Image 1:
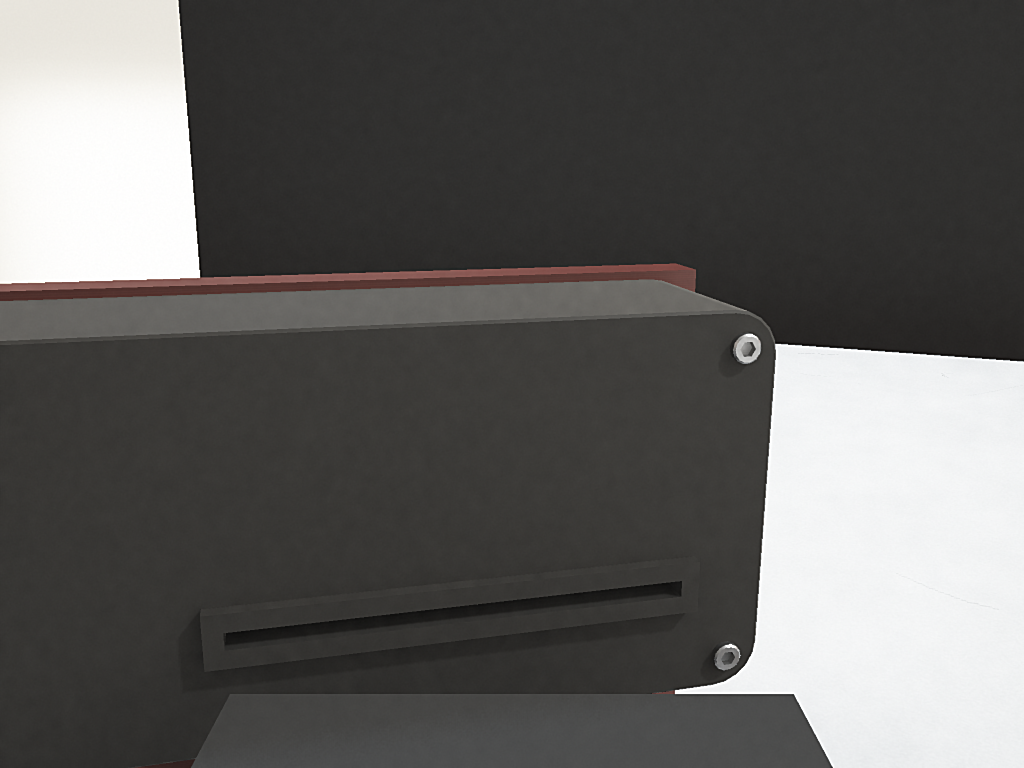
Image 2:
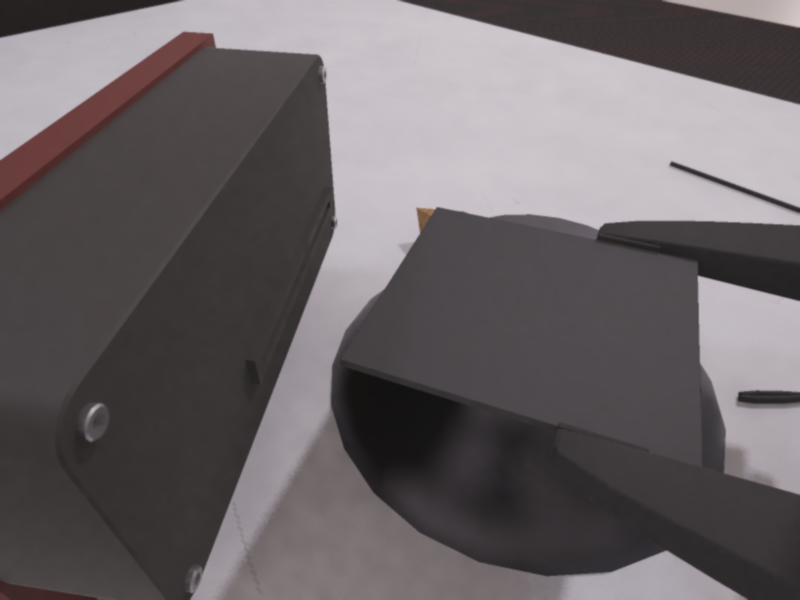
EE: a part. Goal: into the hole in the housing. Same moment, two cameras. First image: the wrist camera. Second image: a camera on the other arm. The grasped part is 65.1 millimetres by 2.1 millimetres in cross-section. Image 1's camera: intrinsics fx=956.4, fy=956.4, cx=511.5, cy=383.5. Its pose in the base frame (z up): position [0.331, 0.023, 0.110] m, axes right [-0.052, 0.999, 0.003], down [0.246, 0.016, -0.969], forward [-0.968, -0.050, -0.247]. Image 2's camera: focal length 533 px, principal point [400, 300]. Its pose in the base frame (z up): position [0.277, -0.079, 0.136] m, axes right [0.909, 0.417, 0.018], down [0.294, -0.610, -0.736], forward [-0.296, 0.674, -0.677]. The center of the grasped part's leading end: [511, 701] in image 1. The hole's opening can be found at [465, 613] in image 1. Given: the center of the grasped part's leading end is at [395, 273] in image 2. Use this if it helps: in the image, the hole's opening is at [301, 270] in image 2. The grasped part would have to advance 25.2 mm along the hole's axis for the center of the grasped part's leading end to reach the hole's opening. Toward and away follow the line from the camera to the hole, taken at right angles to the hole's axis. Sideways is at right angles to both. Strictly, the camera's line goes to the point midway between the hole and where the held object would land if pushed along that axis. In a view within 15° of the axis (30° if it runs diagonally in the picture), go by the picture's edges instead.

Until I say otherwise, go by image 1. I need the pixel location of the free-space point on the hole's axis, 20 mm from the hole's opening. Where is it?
[498, 690]
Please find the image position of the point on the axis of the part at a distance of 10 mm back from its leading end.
[511, 753]
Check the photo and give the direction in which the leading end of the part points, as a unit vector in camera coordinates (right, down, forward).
[0.00, -0.22, 0.97]
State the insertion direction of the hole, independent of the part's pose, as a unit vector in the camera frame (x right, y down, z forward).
[-0.24, -0.24, 0.94]
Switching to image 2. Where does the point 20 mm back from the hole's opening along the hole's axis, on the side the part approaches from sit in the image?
[376, 277]
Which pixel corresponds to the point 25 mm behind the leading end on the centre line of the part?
[489, 297]
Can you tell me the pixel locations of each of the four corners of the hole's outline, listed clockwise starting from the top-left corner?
[329, 200], [330, 207], [263, 366], [261, 358]
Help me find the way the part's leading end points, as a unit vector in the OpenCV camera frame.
[-0.93, -0.25, 0.28]
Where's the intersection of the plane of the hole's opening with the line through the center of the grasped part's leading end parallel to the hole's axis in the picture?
[301, 264]
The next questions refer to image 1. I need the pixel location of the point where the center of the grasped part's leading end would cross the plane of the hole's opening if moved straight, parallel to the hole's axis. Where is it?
[468, 602]
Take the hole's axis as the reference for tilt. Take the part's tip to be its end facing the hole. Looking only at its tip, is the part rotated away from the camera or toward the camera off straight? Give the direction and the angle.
Away from the camera, 6°
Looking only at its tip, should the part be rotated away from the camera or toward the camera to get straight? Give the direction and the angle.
Toward the camera, 6°
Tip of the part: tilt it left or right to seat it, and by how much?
Left by 13°
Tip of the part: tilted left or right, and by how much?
Right by 13°
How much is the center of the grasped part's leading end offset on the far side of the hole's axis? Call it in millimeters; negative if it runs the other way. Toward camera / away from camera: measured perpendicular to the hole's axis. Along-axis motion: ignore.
-1.5
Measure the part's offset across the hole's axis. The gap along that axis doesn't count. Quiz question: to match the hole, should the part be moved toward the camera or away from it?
Away from it
